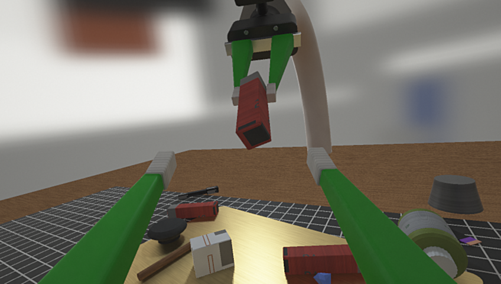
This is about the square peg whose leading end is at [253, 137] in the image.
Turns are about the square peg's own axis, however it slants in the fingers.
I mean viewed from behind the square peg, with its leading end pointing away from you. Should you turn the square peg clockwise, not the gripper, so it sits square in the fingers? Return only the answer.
No
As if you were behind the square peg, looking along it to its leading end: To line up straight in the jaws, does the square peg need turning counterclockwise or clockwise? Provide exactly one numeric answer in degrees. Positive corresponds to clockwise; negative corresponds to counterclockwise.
-19
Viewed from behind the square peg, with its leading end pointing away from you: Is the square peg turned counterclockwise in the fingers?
No
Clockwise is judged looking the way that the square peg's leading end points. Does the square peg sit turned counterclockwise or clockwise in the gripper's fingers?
Clockwise
